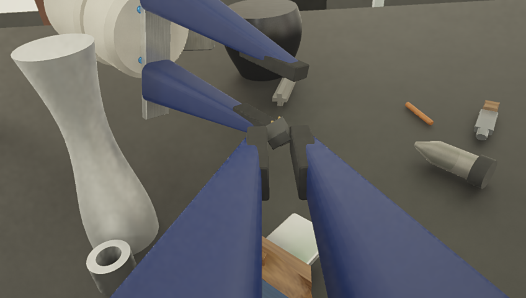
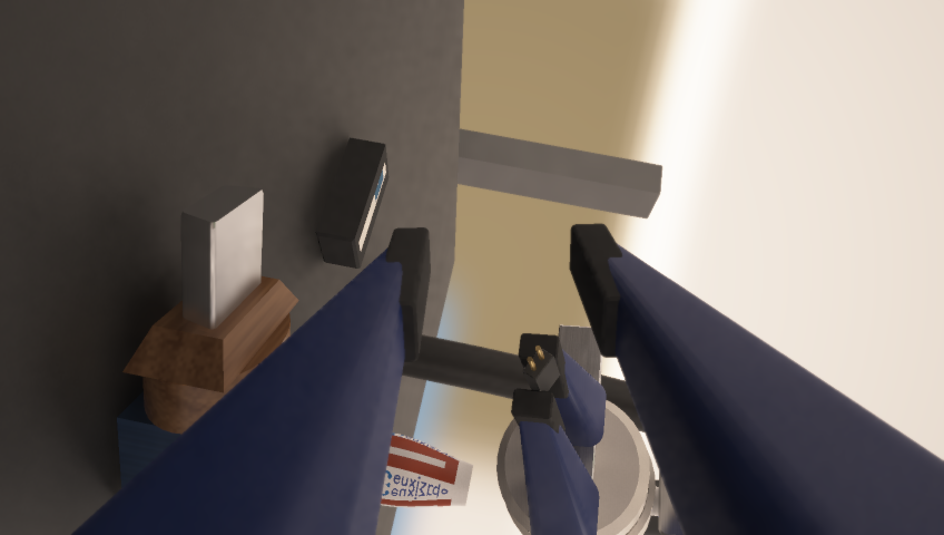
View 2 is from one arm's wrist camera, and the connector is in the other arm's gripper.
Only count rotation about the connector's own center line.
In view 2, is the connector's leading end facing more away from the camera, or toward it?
toward
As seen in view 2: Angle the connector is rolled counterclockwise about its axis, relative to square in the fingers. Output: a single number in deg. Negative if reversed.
-30.0
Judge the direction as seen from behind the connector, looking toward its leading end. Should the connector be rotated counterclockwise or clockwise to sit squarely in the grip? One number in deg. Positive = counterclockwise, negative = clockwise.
-30.0
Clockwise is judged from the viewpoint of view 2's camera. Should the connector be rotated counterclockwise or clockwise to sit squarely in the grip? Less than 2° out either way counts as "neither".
counterclockwise
